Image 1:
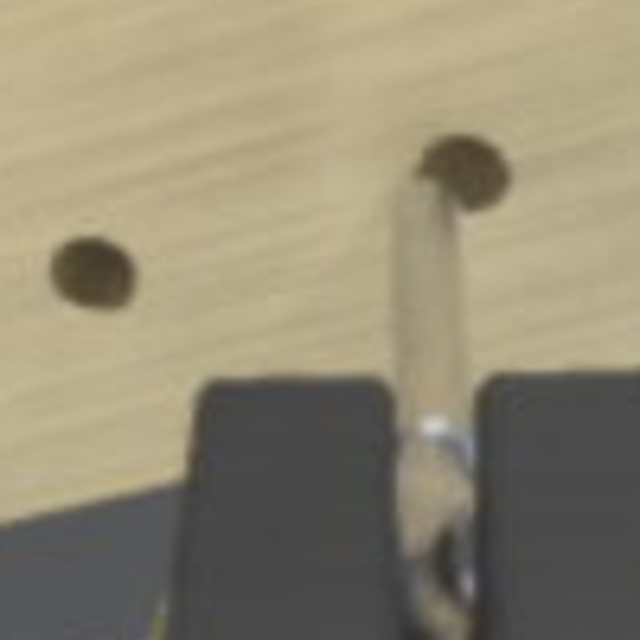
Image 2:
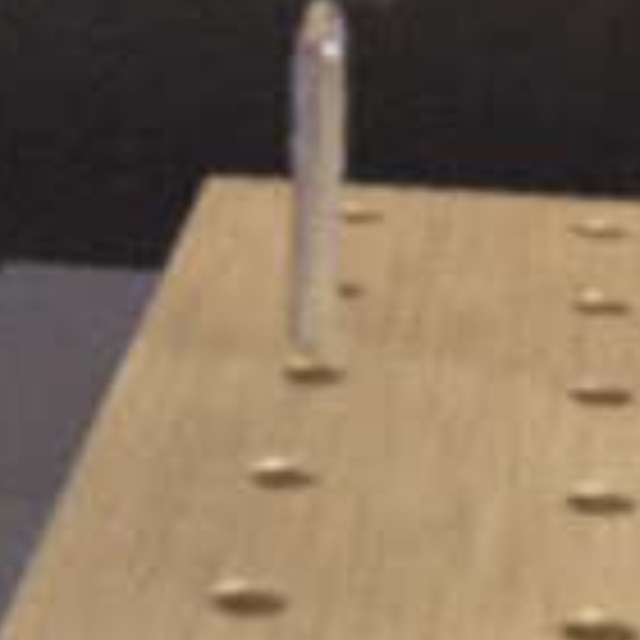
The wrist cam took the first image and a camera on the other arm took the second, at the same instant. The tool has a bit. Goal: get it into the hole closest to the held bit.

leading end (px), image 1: [425, 206]
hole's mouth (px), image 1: [461, 177]
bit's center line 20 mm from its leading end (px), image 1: [432, 417]
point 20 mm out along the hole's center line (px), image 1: [455, 380]
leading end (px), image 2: [311, 342]
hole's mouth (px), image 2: [311, 373]
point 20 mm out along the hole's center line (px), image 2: [324, 113]
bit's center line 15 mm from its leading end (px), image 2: [317, 151]
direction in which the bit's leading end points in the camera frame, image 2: [0.02, 0.92, 0.39]
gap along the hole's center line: 1.8 mm
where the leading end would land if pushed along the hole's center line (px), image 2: [310, 364]
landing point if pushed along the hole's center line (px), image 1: [425, 191]

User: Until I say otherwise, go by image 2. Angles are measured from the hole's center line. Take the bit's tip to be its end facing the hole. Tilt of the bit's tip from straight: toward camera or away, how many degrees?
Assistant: Away, 2°

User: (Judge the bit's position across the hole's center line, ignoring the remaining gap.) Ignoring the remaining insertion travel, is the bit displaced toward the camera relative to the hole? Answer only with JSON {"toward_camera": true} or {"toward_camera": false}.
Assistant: {"toward_camera": false}

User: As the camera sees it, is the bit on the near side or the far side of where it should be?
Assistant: the far side

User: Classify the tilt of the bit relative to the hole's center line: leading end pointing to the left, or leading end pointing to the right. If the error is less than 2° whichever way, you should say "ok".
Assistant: ok
